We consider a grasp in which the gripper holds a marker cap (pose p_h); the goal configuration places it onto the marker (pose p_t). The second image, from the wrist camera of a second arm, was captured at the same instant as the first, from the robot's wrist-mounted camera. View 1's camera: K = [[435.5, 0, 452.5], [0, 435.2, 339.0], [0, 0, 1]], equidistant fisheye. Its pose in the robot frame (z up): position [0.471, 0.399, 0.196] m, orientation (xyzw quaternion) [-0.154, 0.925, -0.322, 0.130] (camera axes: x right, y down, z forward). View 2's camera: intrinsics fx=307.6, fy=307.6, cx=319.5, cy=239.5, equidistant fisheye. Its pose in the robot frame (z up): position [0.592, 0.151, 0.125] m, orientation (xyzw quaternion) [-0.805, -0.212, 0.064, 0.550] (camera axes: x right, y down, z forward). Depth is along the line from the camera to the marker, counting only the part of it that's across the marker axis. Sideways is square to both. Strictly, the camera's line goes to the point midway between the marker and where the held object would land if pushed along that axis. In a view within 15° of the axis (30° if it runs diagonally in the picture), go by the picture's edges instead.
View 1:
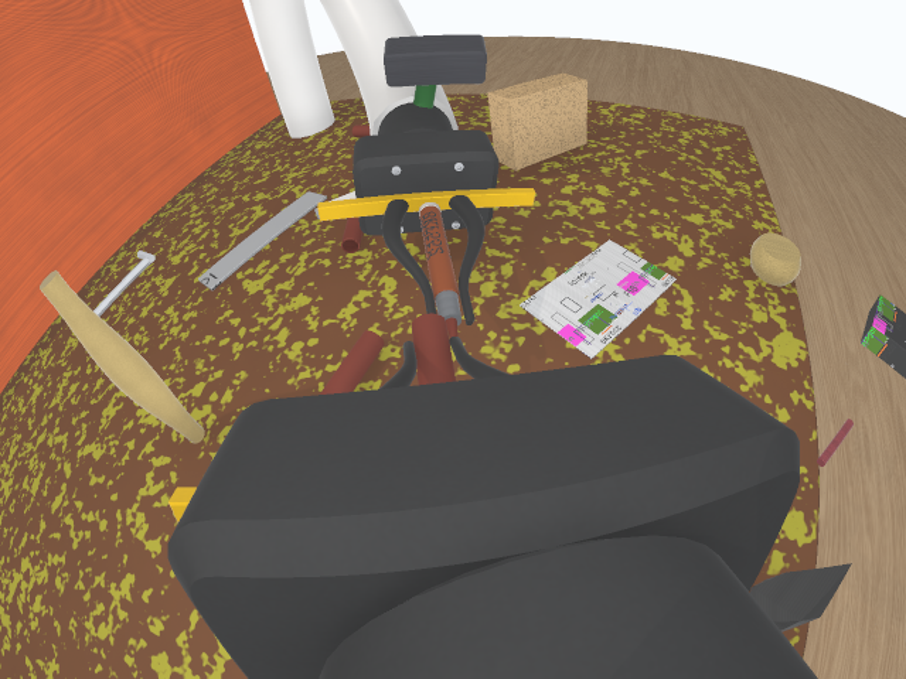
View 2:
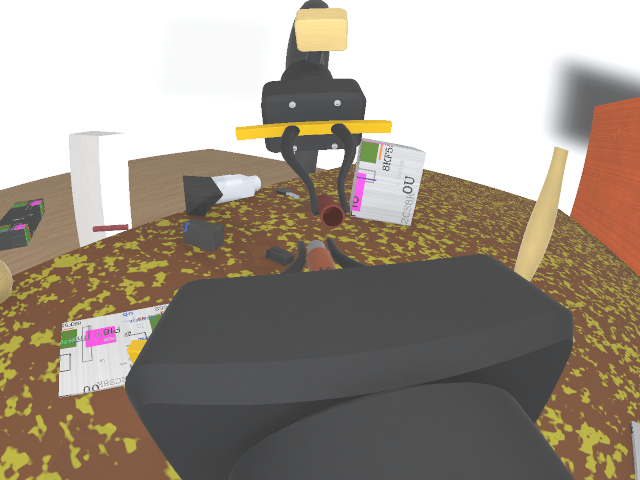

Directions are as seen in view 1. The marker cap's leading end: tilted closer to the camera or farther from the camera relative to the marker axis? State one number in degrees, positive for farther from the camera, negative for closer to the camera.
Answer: -3
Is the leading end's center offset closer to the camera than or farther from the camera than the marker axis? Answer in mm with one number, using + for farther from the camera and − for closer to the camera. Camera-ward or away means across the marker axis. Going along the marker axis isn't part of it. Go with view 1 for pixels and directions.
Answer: -15
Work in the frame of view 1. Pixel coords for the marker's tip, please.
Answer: x=454, y=338
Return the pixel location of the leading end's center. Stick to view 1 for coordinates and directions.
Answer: x=428, y=323
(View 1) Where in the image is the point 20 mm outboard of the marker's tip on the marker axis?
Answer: x=462, y=378
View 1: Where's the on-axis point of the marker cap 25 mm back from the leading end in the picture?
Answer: x=436, y=379
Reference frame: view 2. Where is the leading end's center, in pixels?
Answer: x=332, y=216
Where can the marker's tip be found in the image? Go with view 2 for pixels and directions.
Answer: x=314, y=242
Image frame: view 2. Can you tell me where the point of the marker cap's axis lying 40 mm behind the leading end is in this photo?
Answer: x=324, y=205
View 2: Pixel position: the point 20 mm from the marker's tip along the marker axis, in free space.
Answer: x=311, y=232
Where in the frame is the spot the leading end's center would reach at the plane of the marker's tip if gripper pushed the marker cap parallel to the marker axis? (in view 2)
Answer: x=333, y=217
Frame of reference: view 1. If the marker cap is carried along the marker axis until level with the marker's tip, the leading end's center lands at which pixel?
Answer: x=428, y=320
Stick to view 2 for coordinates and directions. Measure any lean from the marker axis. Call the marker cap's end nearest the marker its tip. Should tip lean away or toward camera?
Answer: away
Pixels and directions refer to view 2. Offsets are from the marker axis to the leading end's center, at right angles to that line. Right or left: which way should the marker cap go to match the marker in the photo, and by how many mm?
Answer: Left, 15 mm
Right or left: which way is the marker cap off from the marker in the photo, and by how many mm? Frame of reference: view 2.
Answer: Right, 15 mm
